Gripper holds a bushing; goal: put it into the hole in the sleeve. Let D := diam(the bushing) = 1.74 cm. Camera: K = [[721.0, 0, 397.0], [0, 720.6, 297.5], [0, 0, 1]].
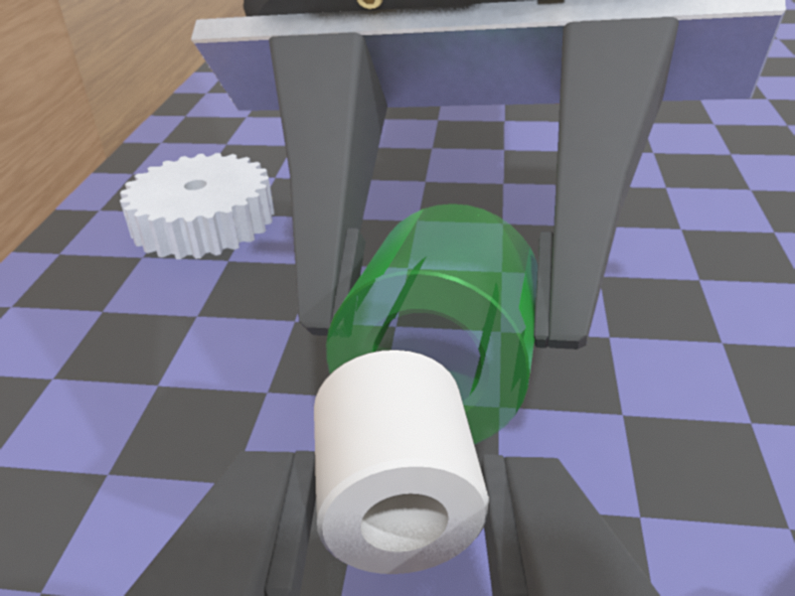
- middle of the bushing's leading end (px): [387, 408]
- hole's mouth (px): [424, 366]
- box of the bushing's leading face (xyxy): [314, 350, 459, 459]
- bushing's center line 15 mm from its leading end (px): [402, 509]
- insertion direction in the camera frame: [0.23, -0.43, 0.87]
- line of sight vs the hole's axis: 33.1°
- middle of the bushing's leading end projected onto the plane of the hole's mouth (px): [428, 312]
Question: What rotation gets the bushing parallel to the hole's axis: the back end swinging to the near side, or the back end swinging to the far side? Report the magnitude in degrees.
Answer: near side, 1.9°
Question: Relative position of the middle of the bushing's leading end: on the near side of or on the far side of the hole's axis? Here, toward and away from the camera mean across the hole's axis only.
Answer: near side
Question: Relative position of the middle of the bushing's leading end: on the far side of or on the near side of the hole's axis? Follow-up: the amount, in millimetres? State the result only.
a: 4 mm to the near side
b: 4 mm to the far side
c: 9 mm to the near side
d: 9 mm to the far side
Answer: c
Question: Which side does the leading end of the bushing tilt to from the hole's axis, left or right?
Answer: left
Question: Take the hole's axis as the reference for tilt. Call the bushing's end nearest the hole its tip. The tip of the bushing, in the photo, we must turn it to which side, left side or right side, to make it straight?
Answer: right
